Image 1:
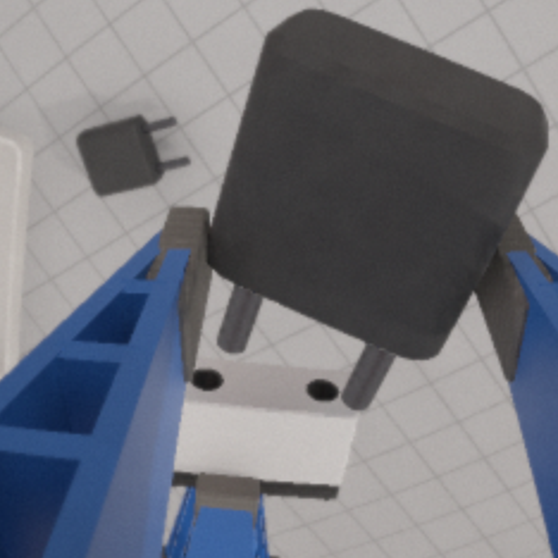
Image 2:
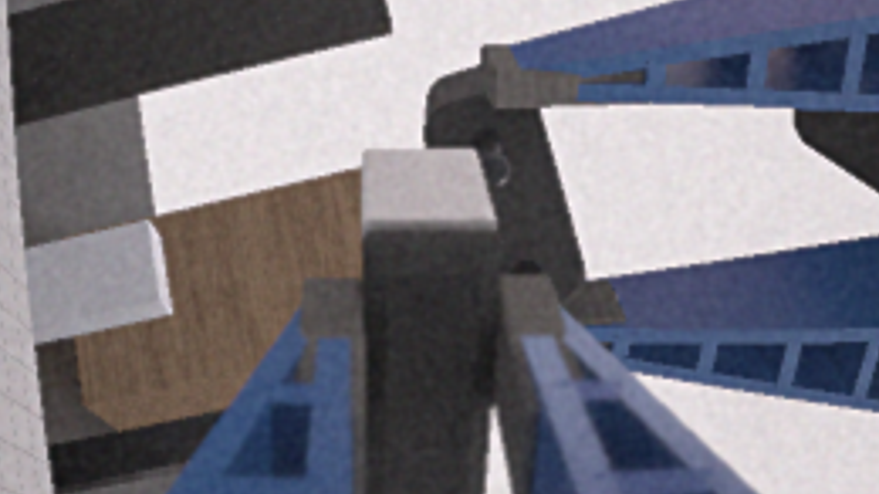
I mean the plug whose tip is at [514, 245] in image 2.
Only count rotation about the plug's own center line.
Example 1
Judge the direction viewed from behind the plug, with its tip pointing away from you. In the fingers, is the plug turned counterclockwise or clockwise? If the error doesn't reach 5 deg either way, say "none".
Clockwise
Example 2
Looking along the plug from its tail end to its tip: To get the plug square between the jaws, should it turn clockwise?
No
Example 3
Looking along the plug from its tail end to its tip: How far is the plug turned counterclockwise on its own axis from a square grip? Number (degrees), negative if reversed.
-18
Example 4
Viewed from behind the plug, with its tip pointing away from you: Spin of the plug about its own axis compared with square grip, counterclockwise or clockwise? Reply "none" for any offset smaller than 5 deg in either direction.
Clockwise
